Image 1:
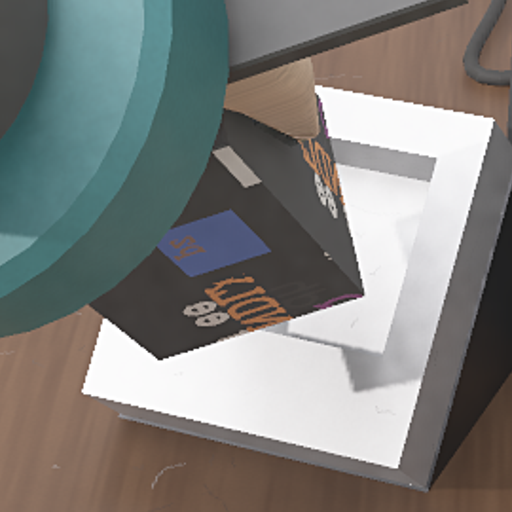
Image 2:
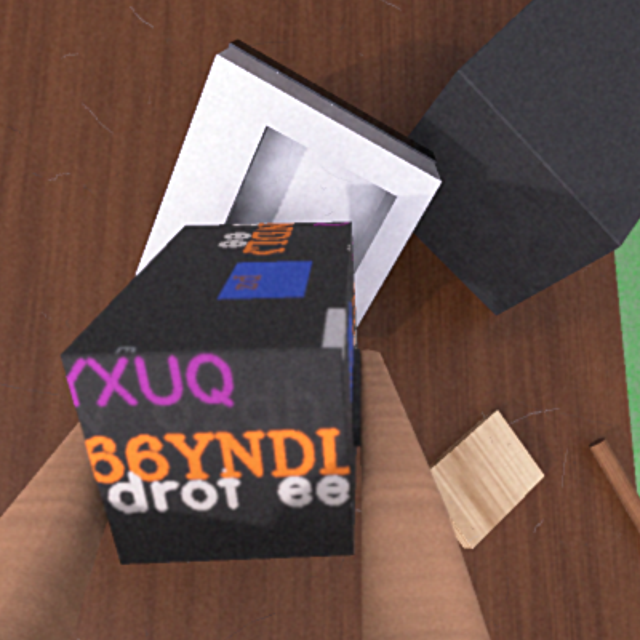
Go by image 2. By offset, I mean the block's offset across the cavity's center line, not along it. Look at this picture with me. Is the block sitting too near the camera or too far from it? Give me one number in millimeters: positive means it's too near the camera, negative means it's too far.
-8.4 mm
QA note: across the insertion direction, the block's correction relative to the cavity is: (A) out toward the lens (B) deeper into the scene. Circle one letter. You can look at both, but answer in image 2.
A
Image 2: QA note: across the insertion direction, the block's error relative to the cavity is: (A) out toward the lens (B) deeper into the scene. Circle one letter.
B
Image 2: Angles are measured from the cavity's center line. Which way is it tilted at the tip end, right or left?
right
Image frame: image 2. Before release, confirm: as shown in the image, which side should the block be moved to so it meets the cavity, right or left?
Right
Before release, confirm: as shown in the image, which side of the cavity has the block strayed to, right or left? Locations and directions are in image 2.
Left
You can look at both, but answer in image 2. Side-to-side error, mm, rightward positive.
-2.0 mm
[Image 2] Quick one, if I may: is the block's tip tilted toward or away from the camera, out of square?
Away
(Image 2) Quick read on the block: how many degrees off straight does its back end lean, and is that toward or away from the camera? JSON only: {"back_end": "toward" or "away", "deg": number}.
{"back_end": "toward", "deg": 4}
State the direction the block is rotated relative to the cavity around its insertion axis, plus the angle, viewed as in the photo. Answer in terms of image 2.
counterclockwise, 30°
